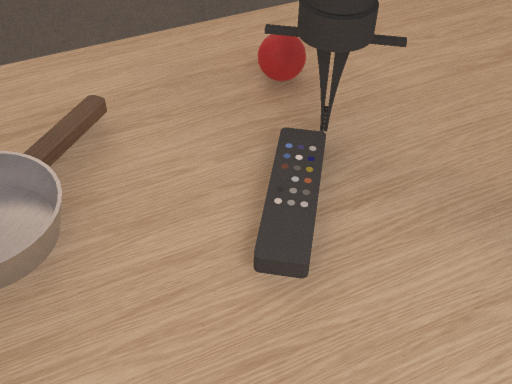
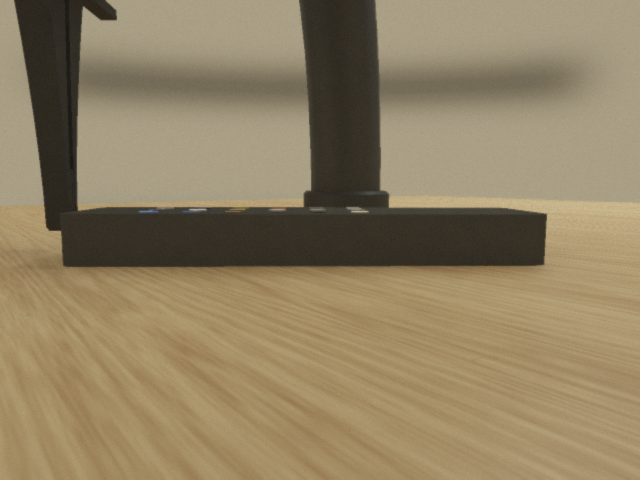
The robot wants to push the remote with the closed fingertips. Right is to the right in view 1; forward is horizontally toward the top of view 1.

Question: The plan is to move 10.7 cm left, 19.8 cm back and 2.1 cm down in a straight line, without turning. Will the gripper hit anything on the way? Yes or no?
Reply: Yes
